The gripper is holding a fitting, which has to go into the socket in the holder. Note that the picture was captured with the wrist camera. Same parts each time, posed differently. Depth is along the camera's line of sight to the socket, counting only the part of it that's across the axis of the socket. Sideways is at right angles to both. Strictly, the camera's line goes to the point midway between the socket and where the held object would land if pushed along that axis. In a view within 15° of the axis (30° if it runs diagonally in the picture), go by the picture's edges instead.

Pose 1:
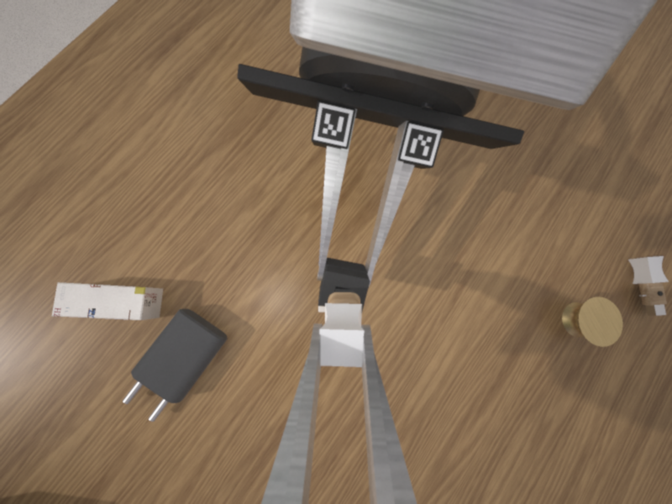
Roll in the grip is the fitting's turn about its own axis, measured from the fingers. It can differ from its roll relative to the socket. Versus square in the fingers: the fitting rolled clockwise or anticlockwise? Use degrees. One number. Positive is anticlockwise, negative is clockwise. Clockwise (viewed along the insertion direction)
0.2

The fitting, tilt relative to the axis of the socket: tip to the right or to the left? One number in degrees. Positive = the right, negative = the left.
3.7

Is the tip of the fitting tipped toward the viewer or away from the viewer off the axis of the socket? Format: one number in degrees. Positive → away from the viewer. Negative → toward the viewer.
1.1

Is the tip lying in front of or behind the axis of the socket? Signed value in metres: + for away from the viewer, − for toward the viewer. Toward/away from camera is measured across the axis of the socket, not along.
-0.001
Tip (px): (344, 294)

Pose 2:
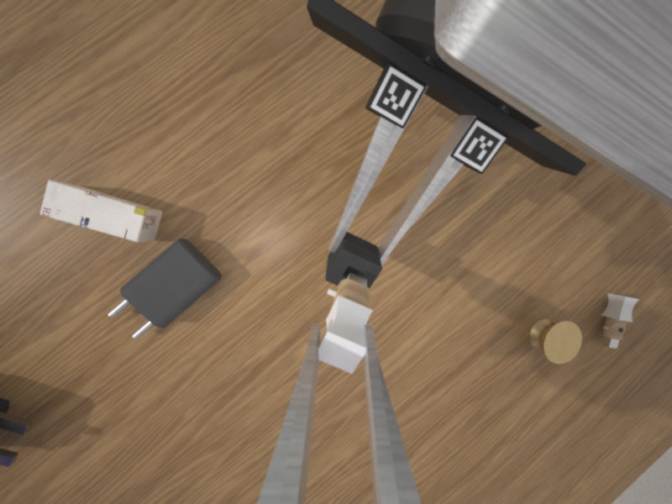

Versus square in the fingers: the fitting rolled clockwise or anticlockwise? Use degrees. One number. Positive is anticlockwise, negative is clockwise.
-21.2

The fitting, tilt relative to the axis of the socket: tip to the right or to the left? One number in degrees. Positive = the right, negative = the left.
8.8

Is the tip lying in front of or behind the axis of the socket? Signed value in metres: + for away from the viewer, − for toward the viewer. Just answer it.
-0.001
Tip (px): (356, 280)

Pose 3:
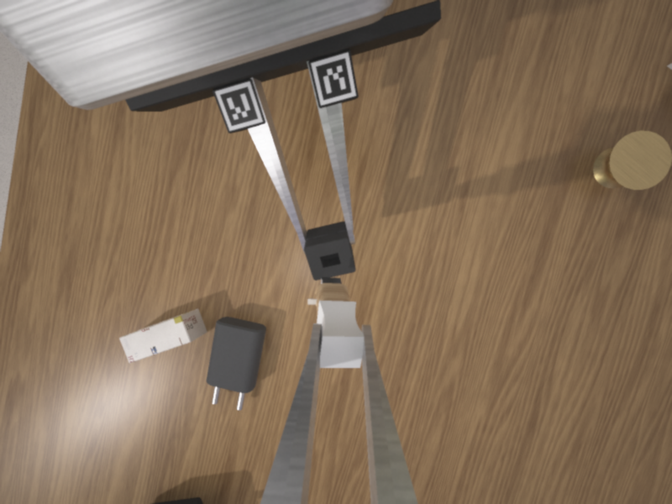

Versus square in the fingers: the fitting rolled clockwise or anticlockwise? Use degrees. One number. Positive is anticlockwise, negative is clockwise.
-6.4

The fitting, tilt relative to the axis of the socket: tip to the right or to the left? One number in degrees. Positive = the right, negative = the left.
-4.7

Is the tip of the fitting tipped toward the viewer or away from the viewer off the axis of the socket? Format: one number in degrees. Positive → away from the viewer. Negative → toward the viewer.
1.2

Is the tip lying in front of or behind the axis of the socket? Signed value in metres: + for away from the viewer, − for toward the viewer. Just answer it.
0.005
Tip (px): (330, 282)

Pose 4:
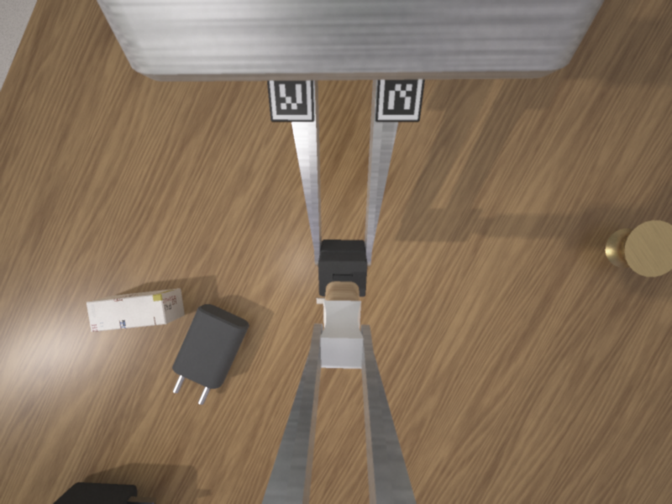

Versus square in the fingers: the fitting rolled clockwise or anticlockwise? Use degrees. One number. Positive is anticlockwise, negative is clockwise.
0.0

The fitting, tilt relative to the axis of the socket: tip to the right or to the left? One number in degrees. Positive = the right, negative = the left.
0.0

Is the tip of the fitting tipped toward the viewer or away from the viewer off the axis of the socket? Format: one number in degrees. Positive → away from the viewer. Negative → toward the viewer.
0.0

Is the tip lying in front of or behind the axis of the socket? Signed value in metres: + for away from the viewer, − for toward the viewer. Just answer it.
0.000
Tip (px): (342, 280)

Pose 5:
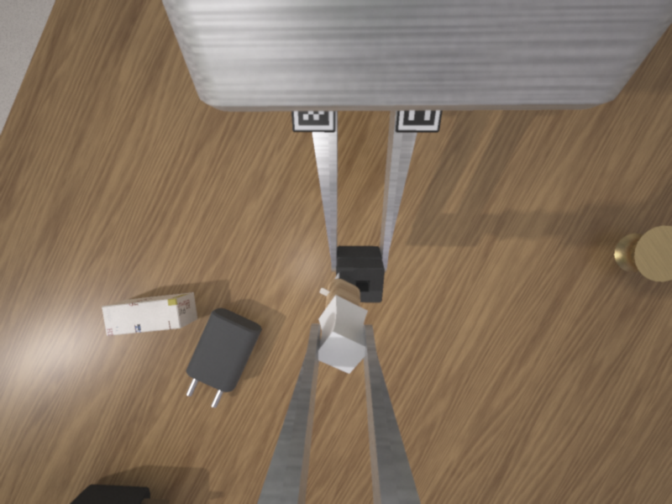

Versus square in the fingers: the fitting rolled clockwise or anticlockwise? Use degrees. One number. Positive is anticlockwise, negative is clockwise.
-29.6

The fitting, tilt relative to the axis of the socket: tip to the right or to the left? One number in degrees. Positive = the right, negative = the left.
1.0

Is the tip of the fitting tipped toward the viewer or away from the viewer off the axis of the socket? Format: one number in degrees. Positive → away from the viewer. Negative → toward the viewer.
0.1

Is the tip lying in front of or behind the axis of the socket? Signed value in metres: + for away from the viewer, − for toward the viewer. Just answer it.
-0.004
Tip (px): (344, 280)

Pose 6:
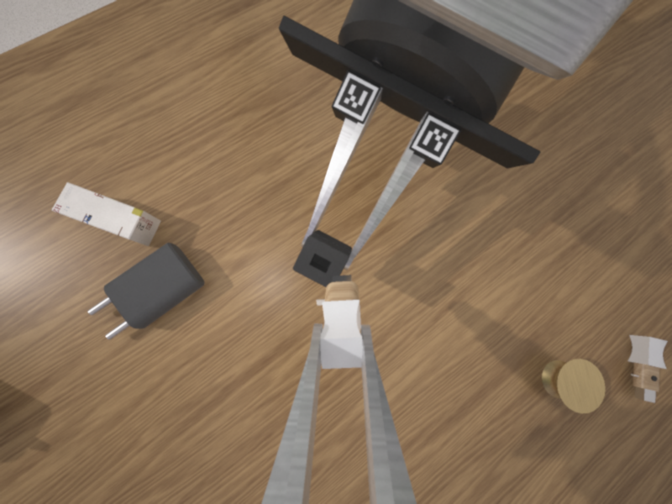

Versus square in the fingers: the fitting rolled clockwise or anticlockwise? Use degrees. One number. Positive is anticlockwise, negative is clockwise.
5.2

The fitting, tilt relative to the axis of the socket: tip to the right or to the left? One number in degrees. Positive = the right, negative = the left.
-10.6

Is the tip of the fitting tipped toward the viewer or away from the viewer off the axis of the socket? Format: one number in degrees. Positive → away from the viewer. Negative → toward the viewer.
-12.1

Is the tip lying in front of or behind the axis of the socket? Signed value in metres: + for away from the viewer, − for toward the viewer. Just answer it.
0.001
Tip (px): (342, 280)

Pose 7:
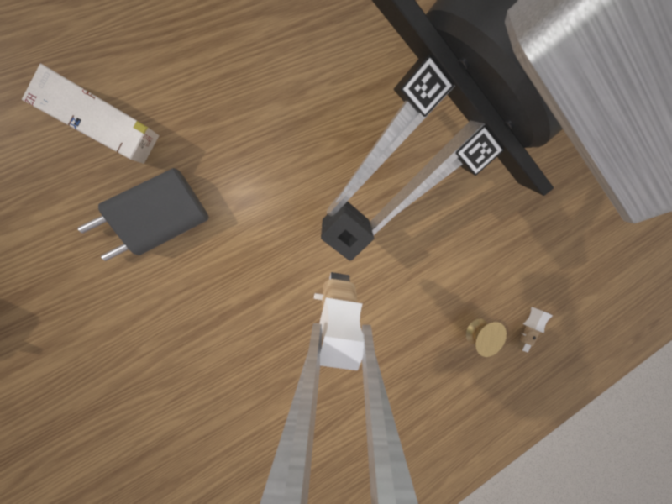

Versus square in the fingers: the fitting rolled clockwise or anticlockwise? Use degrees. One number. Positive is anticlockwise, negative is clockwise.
-12.1

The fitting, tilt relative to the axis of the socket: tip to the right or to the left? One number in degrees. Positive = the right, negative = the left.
-0.1

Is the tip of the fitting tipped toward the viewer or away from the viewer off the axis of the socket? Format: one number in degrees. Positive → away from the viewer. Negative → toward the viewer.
0.8

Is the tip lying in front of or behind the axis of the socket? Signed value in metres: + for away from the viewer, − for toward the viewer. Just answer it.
0.006
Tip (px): (338, 278)

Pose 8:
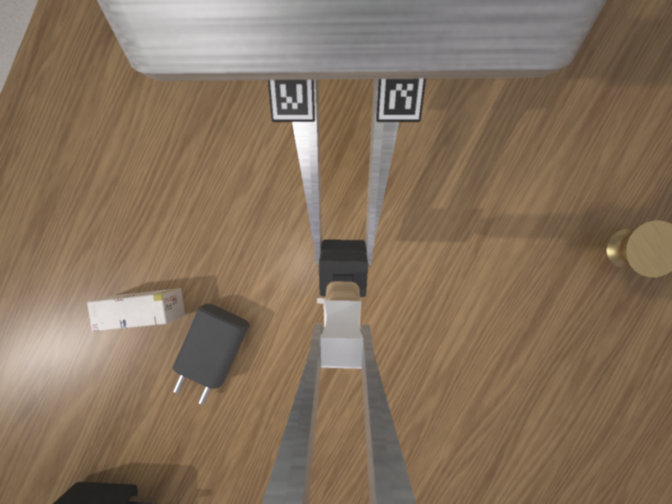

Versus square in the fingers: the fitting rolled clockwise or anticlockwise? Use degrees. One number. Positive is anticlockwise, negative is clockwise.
0.0

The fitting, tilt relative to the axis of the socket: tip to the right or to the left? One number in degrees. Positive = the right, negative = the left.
0.2

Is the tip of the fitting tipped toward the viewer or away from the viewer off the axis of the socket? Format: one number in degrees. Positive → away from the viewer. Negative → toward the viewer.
0.0

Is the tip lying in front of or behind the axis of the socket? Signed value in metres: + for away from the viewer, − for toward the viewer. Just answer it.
0.000
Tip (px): (343, 280)
